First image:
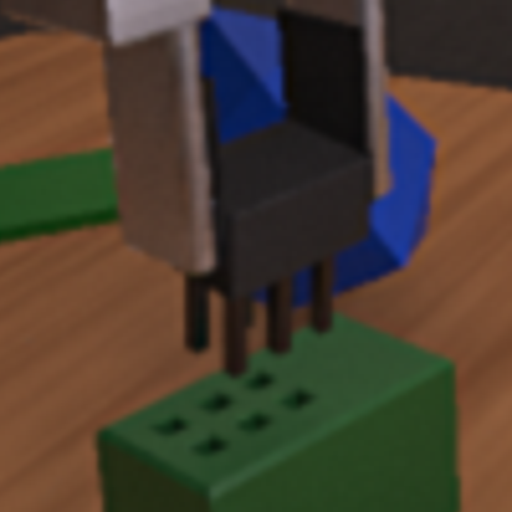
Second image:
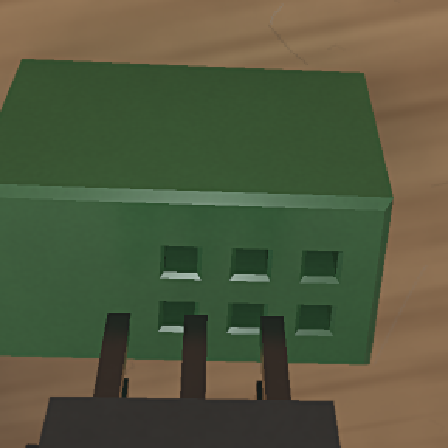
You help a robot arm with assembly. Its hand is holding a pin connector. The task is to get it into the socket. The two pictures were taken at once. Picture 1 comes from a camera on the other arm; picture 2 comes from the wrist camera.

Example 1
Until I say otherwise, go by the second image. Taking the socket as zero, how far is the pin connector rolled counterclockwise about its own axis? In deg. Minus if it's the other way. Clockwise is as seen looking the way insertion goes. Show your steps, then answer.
Across its leading end, its midline runs from [106, 355] to [280, 358]
Matched to the socket, that would run from [106, 355] to [280, 358]
So it's rolled about 0°
So: 0
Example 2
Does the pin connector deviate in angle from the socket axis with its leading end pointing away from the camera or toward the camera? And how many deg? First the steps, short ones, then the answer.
Leading end at [193, 356]
10 mm back along its center line: [190, 433]
If it were straight, that would be at [189, 443]
The difference has a component of 9.6 px toward the camera
At about 7.51 px/mm, that's 9.6 / 7.51 = 1.3 mm
Its back end leans asin(1.3 / 10) = 7° that way, so its leading end points away from the camera
So: Away, 7 deg
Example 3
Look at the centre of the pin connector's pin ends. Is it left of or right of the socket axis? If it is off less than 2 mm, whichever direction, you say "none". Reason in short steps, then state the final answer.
Leading end at [193, 356], socket at [249, 292]
Gap along the axis ≈ 8.8 mm
Pushed straight in, it lands at [197, 293]
Its miss has a component of 52.0 px left
Scale that way ≈ 8.7 px/mm
Offset = 52.0 / 8.7 = 6.0 mm
So: Left
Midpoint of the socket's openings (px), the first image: [233, 411]
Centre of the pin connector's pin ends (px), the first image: [259, 338]
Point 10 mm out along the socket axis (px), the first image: [228, 346]
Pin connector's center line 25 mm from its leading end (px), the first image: [261, 179]
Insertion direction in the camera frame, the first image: [0.05, 0.95, 0.32]
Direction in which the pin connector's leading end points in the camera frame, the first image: [-0.03, 0.91, 0.41]
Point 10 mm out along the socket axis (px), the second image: [250, 365]
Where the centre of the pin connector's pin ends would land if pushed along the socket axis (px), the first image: [263, 393]
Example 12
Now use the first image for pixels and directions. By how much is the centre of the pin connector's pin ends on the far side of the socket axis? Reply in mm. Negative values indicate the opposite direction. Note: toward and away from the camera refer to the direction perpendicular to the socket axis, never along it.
4.0
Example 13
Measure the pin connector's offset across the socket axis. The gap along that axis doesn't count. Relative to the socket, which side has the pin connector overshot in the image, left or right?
Right
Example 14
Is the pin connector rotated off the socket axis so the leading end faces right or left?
Left
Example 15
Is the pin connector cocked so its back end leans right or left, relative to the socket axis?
Right
